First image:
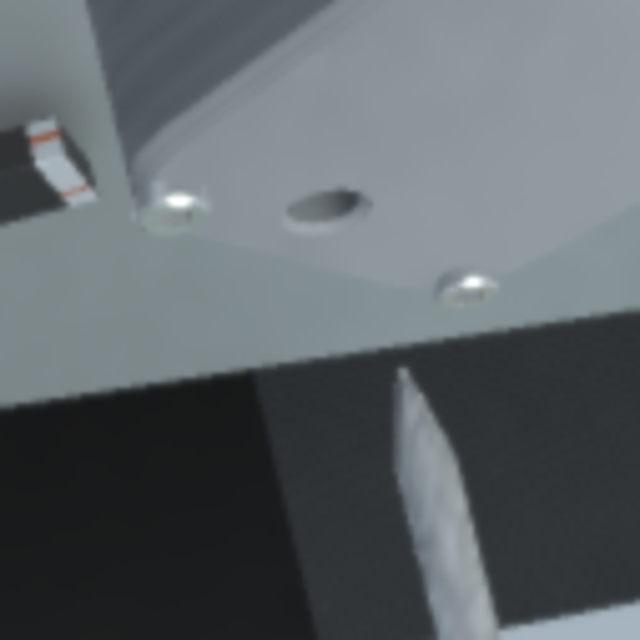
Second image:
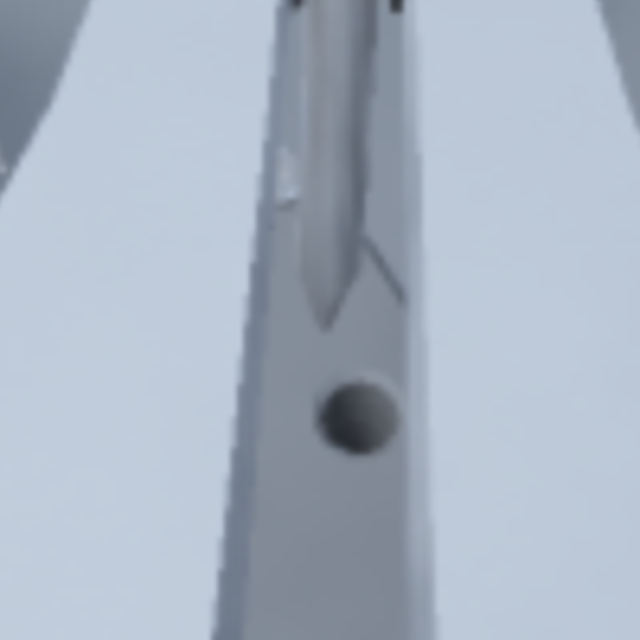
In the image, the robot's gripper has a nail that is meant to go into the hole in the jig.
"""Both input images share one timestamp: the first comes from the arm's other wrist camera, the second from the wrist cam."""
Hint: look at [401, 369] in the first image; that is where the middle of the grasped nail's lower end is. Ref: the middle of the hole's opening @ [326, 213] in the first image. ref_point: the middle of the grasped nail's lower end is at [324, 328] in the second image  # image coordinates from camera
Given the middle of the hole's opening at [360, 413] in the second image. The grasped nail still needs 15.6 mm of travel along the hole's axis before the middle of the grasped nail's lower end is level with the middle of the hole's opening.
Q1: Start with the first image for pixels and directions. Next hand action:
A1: Swing the nail's tail end 9° nearer to the camera, pivoting on its tip. Move the nail 3.0 mm to the left and 1.8 mm further from the camera. Then guide it straight in.
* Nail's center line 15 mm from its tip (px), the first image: [445, 542]
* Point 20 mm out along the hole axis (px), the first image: [380, 434]
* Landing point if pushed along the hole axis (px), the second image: [320, 427]
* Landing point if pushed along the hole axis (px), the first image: [358, 196]
